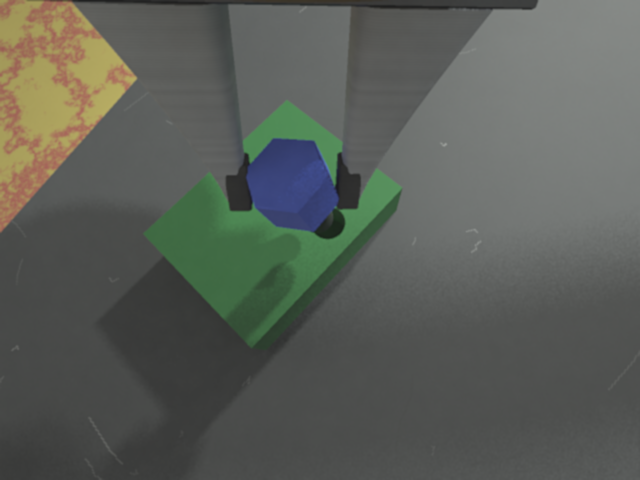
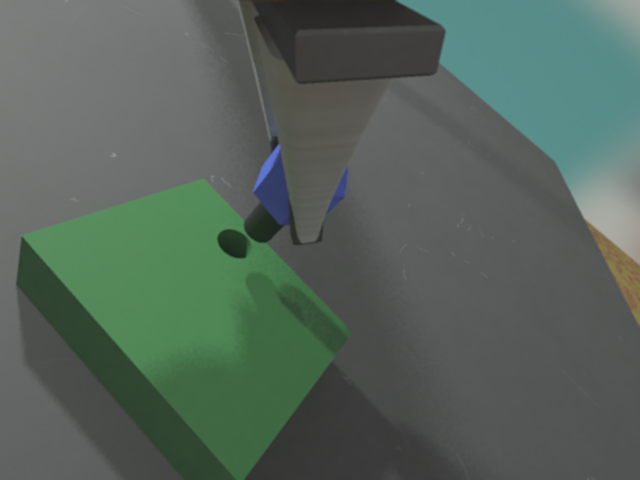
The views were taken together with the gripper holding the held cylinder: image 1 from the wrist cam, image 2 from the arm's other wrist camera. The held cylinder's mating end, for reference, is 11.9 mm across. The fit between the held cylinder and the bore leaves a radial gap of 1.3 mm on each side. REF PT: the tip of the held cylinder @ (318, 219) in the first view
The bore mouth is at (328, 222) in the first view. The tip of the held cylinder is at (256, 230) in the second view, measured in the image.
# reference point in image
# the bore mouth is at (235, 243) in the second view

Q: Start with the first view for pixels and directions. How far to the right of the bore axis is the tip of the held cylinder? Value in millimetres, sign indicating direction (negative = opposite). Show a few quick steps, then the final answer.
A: Bottom at (318, 219), bore at (328, 222)
Gap along the axis ≈ 12.5 mm
Pushed straight in, it lands at (321, 230)
Its miss has a component of 7.9 px to the left
Scale that way ≈ 2.39 px/mm
Offset = 7.9 / 2.39 = 3.3 mm
Answer: -3.3
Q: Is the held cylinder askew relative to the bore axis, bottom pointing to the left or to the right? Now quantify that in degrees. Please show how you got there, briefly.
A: Bottom at (318, 219)
30 mm back along its center line: (295, 188)
If it were straight, that would be at (309, 185)
The difference has a component of 14.9 px to the left
At about 3.21 px/mm, that's 14.9 / 3.21 = 4.6 mm
Its upper end leans asin(4.6 / 30) = 9° that way, so its bottom points to the right
Answer: 9° right
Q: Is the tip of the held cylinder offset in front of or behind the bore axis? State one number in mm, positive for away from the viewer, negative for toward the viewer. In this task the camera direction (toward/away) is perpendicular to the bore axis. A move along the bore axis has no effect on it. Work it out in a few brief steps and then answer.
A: The first view: bottom at (318, 219), bore at (328, 222)
The second view: bottom at (256, 230), bore at (235, 243)
Let g be the gap along the axis, d the offset away from the first view's camera, and s the offset to the right in the first view
s ≈ -3.3 mm
In the first view it looks 1.9 mm out along the axis: 0.36 g + 0.93 d + 0.03 s = 1.9
In the second view it looks 8.2 mm out along the axis: 0.72 g - 0.4 d + 0.57 s = 8.2
Solving: g = 12.5 mm, d = -2.7 mm
Answer: -2.7
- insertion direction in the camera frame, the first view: [0.09, 0.31, 0.95]
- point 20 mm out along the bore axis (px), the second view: (257, 209)
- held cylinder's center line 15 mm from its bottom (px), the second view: (276, 208)
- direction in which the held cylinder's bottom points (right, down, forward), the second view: [-0.56, 0.49, 0.67]
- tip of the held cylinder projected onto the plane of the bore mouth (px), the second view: (243, 250)
